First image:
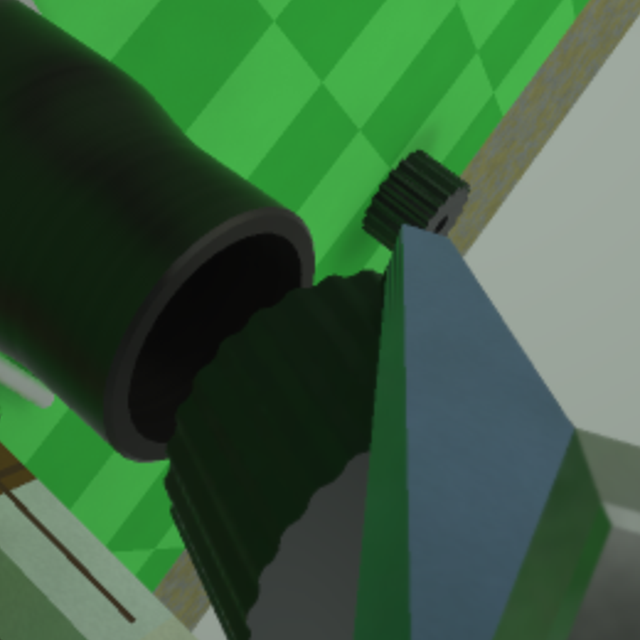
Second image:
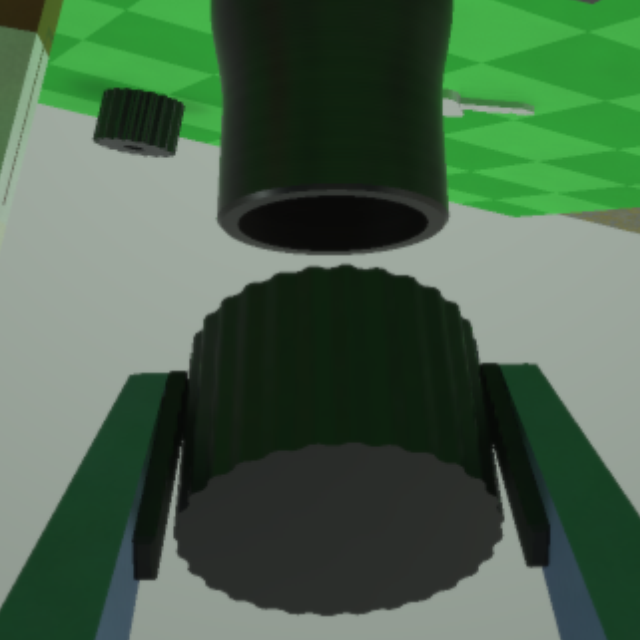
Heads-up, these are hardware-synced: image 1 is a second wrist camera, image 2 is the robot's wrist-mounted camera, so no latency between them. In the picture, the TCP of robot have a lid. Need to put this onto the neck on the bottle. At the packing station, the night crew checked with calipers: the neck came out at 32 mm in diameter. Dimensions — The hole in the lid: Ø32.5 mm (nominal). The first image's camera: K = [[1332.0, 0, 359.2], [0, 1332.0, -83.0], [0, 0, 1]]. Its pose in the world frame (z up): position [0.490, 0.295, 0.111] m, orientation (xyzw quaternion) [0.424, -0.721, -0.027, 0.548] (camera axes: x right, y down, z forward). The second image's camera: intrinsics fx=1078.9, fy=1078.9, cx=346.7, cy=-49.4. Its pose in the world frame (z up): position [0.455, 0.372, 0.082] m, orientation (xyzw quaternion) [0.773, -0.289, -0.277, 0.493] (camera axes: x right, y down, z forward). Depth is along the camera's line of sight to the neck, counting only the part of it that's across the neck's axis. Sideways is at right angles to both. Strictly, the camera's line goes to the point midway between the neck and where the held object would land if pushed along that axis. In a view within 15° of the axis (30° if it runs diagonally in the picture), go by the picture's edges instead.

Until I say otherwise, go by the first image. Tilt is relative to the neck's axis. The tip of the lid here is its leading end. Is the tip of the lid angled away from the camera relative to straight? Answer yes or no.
yes

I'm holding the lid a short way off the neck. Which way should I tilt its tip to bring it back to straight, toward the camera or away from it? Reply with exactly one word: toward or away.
toward

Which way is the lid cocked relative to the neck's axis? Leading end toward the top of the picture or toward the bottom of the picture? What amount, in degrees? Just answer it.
Up, 12°

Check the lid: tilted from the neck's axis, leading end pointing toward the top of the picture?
Yes

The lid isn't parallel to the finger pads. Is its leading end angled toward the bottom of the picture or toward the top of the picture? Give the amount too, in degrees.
0°
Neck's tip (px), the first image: [220, 337]
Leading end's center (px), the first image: [334, 427]
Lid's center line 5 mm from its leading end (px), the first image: [354, 457]
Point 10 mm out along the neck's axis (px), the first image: [282, 387]
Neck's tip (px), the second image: [333, 225]
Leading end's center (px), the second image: [334, 359]
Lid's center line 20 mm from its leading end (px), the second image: [339, 512]
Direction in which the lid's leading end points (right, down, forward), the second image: [-0.04, -0.56, 0.83]
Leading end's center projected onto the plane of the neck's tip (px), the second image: [333, 225]
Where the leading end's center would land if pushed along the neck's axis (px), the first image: [220, 337]
